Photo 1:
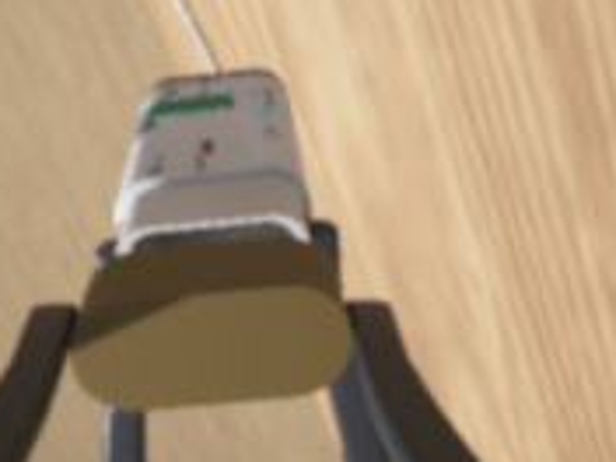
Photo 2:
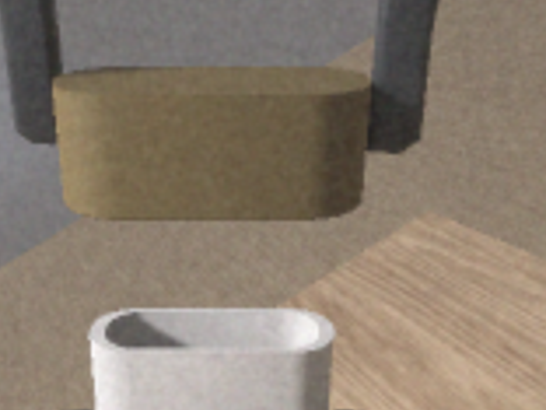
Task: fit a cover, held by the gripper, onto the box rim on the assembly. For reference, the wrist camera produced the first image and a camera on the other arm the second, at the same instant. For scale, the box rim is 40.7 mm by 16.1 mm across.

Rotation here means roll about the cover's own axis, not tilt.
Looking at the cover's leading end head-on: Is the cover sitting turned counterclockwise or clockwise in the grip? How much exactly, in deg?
5° clockwise

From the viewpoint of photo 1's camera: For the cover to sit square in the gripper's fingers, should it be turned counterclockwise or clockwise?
clockwise

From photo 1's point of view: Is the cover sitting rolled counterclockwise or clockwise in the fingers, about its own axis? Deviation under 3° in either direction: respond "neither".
counterclockwise

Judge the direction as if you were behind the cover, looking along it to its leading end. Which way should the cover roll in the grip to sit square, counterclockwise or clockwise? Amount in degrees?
5° clockwise
